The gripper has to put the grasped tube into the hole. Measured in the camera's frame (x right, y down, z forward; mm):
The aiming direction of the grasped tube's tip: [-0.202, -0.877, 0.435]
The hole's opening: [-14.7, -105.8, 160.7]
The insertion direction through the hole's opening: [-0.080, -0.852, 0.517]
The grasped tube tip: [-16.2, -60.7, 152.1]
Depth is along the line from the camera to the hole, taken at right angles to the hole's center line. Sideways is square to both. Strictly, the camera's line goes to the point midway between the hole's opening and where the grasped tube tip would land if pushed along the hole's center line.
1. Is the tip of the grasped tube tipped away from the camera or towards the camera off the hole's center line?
towards

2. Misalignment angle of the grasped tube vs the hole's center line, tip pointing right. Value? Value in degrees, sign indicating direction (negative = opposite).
-7

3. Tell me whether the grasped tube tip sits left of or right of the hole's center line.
left

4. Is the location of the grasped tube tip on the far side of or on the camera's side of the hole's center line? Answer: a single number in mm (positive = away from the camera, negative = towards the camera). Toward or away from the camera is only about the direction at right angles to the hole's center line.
16.2
